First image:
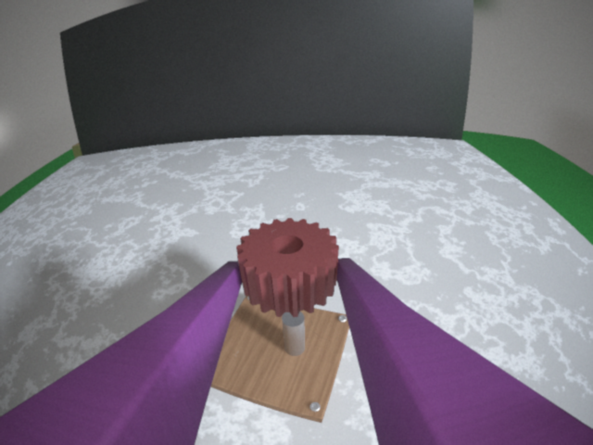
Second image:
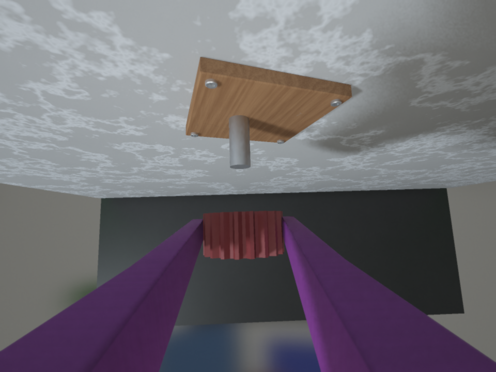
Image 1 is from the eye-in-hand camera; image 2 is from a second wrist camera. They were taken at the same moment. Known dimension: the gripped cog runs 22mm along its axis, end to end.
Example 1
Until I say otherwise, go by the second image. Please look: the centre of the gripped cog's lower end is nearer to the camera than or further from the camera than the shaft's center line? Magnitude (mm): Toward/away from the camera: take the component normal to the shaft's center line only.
0.2 mm further
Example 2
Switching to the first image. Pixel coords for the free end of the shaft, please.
(293, 317)
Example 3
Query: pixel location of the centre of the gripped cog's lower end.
(289, 282)
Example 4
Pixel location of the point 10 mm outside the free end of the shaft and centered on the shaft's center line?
(292, 305)
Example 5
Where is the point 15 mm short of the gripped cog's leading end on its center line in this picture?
(288, 257)
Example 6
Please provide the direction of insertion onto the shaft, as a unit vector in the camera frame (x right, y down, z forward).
[0.03, 0.85, 0.53]
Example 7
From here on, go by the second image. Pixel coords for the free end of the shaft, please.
(240, 166)
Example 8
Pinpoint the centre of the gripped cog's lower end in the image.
(242, 212)
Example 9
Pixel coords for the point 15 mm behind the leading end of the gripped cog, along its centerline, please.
(243, 239)
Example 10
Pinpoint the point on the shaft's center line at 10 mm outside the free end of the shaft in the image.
(240, 183)
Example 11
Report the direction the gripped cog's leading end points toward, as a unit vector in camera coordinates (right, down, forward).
[-0.03, -0.99, 0.13]
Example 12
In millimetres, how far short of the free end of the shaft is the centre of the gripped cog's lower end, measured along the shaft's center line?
26.4 mm
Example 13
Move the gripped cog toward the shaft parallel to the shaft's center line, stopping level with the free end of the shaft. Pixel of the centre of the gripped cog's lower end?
(241, 166)
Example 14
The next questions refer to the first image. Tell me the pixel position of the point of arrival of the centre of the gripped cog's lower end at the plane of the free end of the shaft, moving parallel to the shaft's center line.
(291, 317)
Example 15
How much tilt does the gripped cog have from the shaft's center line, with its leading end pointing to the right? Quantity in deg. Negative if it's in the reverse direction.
0
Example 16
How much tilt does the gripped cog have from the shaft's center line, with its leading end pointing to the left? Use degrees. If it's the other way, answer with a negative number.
0
